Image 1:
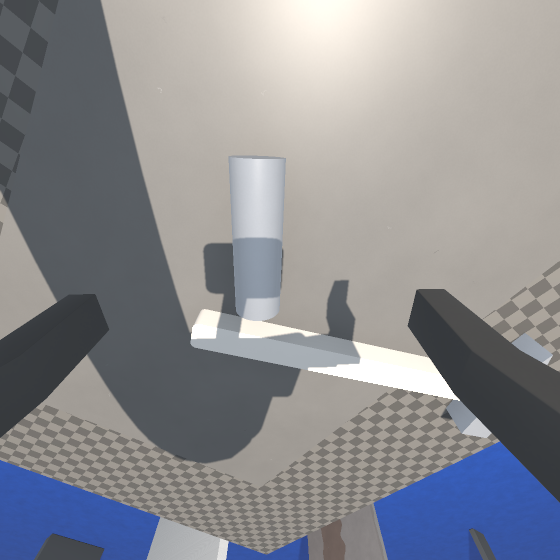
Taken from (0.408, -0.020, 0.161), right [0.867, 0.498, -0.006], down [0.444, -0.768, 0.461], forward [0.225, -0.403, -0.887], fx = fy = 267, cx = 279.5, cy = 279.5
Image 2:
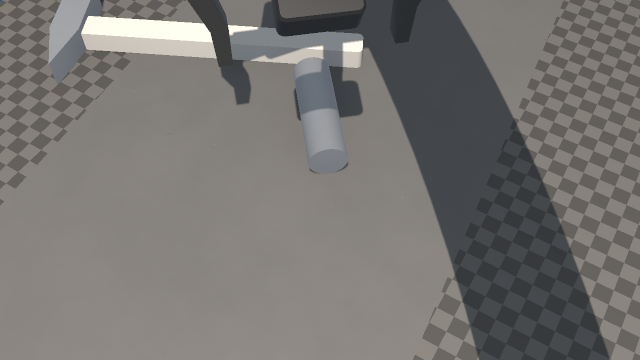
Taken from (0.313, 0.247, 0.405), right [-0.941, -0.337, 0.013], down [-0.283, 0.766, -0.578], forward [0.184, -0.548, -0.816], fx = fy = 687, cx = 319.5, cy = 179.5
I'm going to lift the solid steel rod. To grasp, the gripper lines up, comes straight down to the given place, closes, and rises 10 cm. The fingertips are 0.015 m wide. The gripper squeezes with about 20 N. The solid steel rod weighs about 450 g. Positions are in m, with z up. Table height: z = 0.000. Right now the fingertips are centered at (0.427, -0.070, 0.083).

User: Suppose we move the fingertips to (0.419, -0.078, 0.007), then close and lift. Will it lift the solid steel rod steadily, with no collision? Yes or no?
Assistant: Yes

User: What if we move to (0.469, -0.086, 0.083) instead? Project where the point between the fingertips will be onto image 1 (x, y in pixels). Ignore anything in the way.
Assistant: (329, 382)

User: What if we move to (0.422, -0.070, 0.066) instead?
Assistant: (248, 282)

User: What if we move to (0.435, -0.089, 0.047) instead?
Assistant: (259, 304)

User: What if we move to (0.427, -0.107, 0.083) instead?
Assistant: (214, 376)
